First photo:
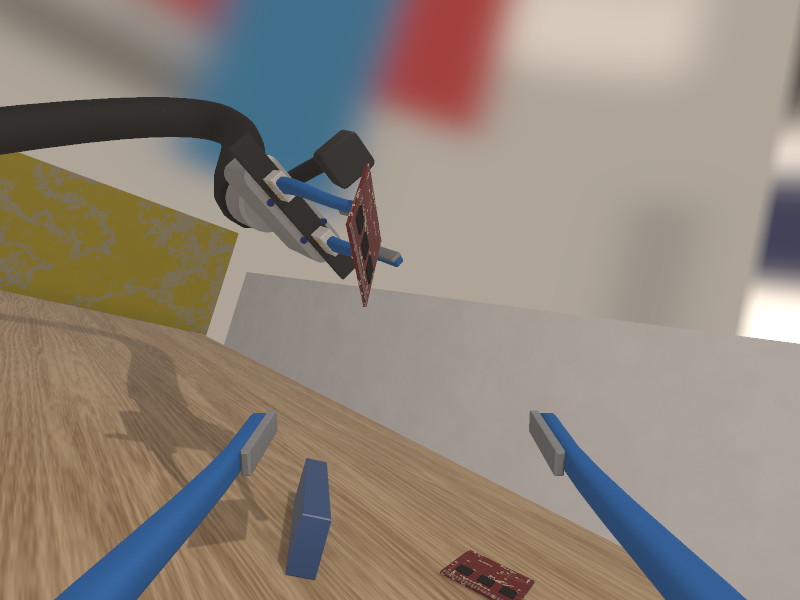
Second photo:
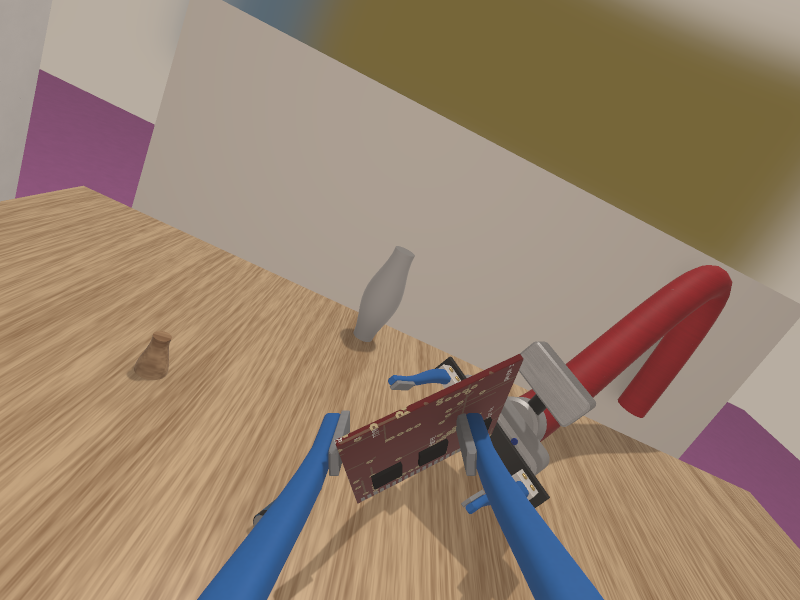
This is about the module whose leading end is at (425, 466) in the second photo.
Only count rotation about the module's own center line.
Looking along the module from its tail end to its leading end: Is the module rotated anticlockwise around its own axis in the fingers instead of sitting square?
Yes
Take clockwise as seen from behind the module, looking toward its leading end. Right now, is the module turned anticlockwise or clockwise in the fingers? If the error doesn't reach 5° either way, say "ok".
Anticlockwise
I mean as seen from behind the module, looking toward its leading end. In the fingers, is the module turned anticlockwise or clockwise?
Anticlockwise
